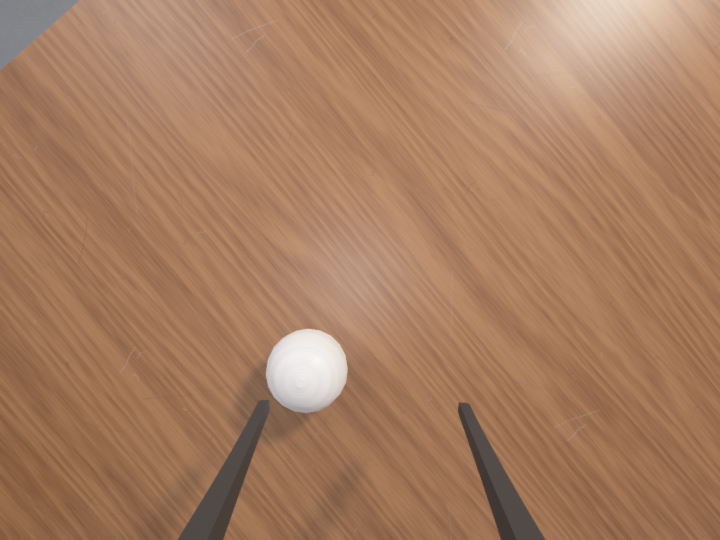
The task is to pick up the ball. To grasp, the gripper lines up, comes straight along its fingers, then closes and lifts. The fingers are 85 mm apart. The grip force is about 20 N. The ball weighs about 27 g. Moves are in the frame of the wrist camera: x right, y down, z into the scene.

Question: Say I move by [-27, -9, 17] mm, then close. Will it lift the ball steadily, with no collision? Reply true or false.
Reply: false

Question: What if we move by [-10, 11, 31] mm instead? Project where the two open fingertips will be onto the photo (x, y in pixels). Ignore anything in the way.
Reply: [265, 403] and [425, 405]

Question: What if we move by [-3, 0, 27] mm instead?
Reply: [275, 385] and [438, 388]

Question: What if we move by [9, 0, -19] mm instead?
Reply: [279, 421] and [492, 424]
